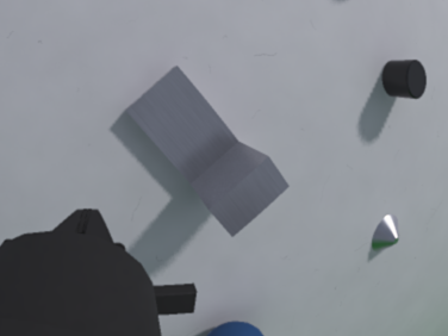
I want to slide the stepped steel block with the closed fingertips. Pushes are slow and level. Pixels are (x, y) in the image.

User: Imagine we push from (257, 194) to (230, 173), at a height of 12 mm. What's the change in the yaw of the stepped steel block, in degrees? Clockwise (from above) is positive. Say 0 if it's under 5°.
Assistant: 0

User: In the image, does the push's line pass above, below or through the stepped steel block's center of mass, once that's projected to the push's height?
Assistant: Through it

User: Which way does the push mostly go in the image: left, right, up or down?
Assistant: left
